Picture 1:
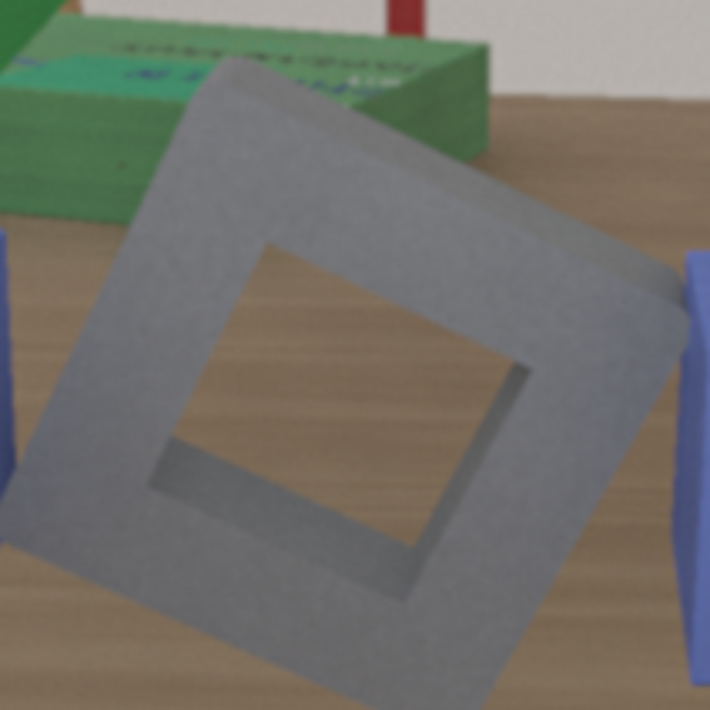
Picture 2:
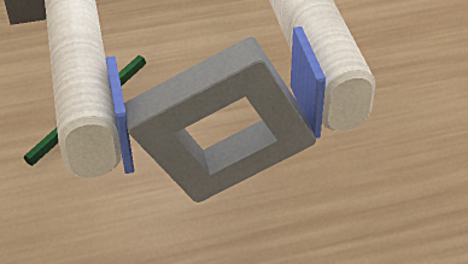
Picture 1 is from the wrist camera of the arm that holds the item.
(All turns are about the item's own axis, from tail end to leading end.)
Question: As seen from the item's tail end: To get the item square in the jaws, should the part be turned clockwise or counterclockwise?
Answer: Counterclockwise
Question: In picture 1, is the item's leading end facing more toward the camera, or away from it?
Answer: Away
